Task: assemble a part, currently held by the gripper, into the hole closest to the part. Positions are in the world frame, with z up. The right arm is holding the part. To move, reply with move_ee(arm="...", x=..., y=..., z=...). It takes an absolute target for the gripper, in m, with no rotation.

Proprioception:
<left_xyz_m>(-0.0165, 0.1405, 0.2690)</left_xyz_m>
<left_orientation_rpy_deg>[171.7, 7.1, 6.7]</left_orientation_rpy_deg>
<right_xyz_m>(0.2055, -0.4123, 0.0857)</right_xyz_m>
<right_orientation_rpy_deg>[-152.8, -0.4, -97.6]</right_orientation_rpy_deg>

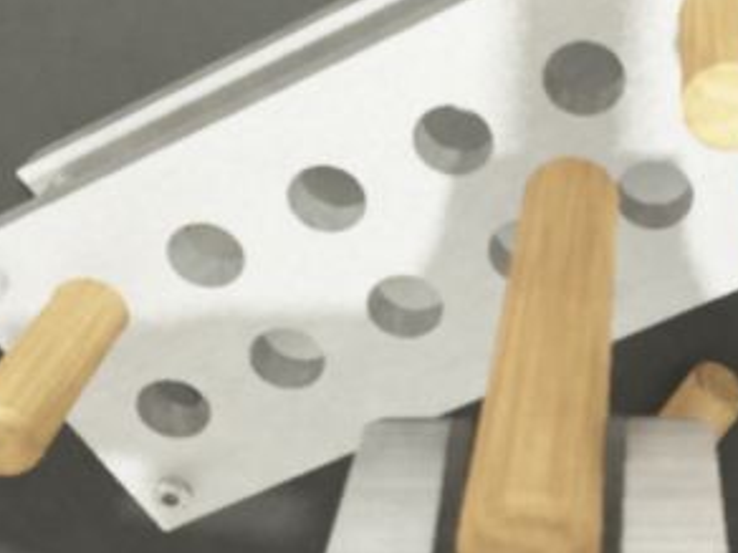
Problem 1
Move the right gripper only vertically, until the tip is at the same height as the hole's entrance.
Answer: move_ee(arm="right", x=0.2055, y=-0.4123, z=0.0647)
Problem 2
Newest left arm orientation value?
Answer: [171.7, 7.1, 6.7]
